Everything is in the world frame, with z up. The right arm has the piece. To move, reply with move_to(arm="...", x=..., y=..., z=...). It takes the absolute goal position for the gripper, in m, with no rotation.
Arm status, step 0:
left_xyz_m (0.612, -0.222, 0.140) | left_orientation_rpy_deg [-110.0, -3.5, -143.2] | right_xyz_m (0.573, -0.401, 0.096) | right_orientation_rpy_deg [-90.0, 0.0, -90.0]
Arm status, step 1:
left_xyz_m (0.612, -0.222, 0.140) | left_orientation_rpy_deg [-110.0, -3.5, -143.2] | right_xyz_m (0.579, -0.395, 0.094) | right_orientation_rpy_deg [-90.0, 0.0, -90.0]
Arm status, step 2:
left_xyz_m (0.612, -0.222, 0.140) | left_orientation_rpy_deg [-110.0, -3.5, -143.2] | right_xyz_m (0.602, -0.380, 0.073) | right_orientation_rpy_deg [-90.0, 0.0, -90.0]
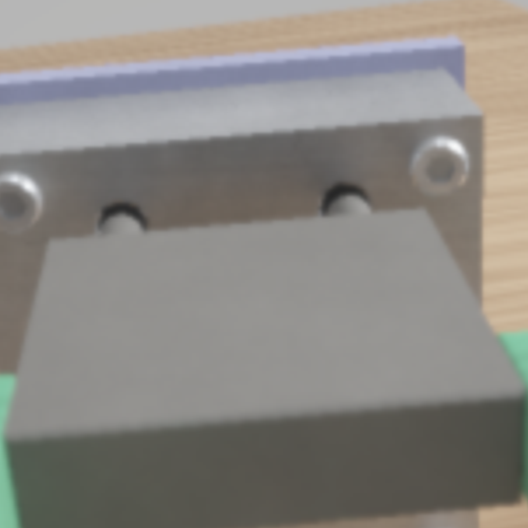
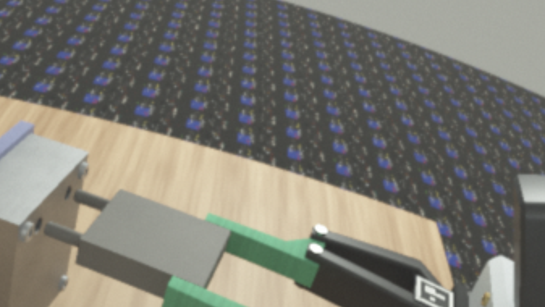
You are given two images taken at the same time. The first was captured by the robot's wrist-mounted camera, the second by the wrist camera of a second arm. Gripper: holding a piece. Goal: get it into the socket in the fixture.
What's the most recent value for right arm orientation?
[-90.0, 0.0, -90.0]

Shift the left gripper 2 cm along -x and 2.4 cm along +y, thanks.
move_to(arm="left", x=0.592, y=-0.198, z=0.140)
